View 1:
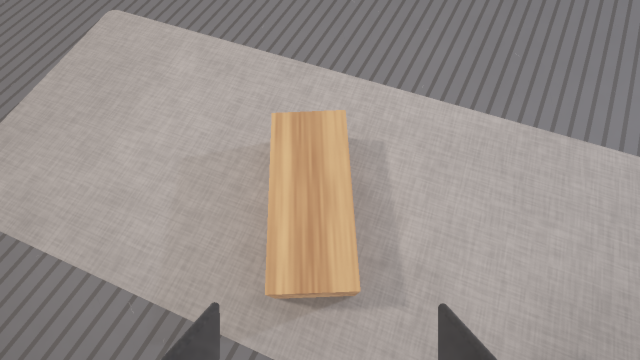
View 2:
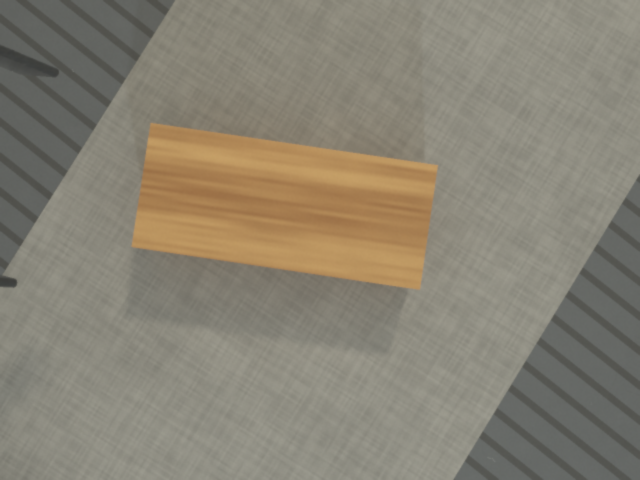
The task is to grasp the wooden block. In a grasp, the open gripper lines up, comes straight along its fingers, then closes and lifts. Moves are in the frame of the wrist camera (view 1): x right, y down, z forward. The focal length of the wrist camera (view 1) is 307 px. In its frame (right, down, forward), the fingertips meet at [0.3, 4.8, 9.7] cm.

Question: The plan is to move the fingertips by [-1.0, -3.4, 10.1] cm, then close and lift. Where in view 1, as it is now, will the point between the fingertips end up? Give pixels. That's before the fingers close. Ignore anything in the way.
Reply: [308, 201]

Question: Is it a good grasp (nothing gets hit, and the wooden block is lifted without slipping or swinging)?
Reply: No.
